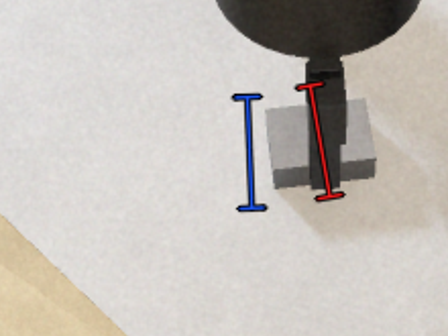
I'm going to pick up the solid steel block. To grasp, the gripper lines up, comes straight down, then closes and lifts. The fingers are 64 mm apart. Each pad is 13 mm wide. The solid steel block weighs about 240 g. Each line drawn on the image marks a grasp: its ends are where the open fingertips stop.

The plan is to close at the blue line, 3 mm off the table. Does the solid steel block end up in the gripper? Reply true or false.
false
